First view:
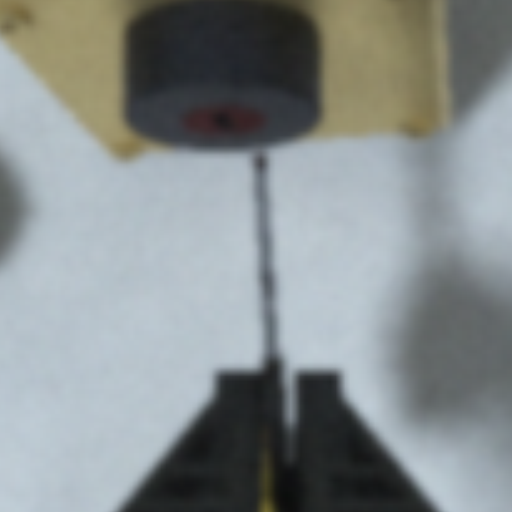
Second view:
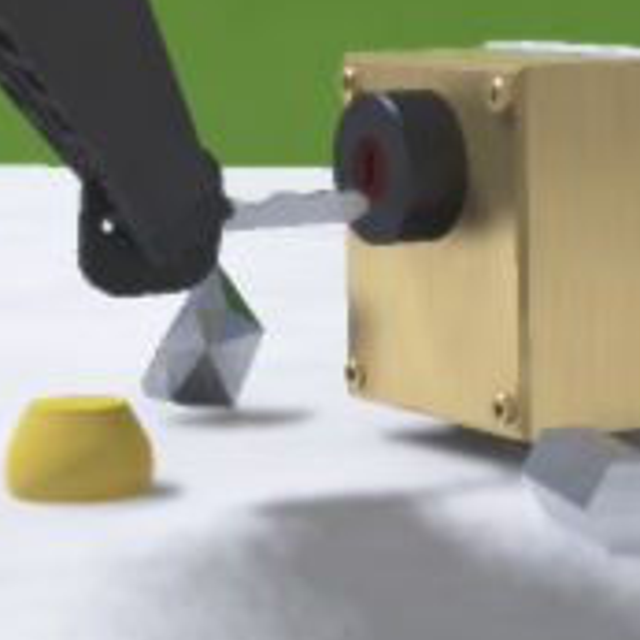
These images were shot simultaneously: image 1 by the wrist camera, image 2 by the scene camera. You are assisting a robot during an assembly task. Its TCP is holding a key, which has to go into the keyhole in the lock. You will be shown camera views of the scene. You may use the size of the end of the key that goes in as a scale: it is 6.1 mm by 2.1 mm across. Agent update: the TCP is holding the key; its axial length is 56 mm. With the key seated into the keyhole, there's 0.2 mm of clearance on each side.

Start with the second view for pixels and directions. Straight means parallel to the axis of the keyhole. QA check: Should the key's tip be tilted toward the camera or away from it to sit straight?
The tip should be tilted 2° toward the camera.

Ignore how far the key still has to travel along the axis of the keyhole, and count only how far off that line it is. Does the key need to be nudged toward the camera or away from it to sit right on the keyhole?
Away from it

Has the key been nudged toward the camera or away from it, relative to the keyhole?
Toward it

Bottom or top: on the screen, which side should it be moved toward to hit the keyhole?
top

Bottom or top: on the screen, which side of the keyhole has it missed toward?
bottom
